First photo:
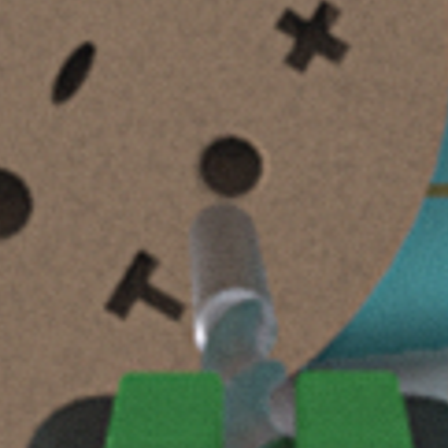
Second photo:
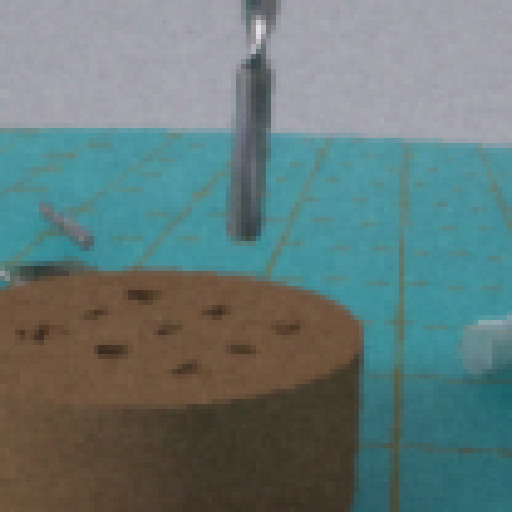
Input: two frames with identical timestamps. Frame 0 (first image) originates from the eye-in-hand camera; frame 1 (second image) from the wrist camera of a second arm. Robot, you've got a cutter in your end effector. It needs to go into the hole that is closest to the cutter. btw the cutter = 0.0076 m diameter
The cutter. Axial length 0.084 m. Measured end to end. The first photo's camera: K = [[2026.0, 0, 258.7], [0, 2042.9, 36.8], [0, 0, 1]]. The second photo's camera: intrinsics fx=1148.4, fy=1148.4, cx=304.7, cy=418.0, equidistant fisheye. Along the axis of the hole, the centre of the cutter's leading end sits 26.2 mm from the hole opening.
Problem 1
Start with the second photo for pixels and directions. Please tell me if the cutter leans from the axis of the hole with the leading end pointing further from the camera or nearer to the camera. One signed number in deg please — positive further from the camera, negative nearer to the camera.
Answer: -2
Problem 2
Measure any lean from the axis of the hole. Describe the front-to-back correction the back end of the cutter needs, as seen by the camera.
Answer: Leaning toward the camera
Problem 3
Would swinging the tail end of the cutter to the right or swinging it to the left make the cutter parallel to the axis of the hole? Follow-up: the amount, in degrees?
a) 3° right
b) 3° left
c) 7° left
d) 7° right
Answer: b
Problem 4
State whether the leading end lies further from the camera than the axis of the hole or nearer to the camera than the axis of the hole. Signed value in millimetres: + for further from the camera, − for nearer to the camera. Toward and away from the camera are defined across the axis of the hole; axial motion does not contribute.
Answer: -1.3
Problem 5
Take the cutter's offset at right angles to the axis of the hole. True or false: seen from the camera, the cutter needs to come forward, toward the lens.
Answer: False
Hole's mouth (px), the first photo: (231, 167)
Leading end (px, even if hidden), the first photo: (222, 235)
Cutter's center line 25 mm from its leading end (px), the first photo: (231, 295)
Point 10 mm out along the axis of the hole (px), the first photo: (231, 187)
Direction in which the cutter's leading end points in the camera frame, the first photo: [-0.05, -0.14, 0.99]
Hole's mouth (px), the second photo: (246, 348)
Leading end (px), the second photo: (244, 237)
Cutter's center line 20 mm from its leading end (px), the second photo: (250, 146)
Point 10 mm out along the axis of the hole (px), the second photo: (247, 306)
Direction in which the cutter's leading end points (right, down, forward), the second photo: [-0.08, 0.93, 0.35]
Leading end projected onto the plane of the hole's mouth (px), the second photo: (242, 350)
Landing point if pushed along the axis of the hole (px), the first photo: (224, 178)
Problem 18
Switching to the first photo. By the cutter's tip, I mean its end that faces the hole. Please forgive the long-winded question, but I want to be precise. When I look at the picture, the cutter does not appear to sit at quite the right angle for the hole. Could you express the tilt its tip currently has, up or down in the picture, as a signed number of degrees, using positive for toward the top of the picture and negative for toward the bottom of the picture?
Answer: -2°
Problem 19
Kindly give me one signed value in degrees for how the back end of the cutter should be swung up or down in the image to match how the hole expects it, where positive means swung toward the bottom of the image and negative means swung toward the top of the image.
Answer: +2°
